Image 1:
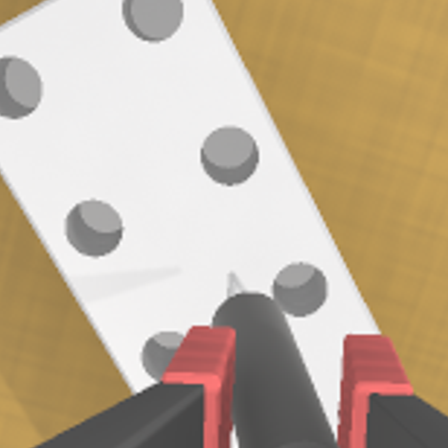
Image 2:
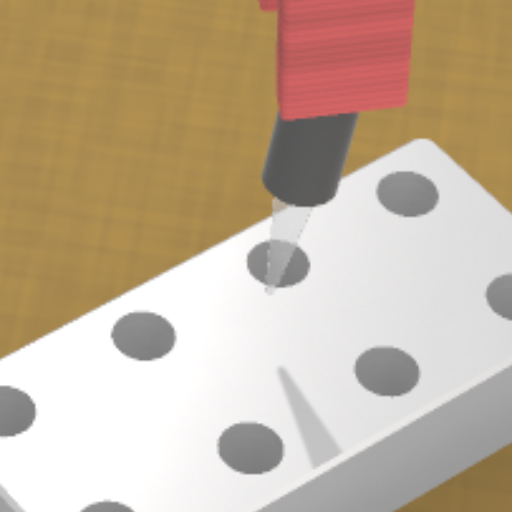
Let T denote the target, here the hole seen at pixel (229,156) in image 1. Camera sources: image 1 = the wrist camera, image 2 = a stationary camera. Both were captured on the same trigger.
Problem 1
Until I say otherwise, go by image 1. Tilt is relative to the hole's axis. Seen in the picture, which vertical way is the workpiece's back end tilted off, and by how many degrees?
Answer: Down, 6.8°

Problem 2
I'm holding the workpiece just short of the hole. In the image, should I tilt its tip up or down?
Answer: Down

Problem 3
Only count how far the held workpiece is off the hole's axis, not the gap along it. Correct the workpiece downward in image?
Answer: No

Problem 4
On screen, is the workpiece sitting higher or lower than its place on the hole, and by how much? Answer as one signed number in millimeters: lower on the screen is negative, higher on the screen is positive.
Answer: -24 mm

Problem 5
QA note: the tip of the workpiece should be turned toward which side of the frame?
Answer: Right
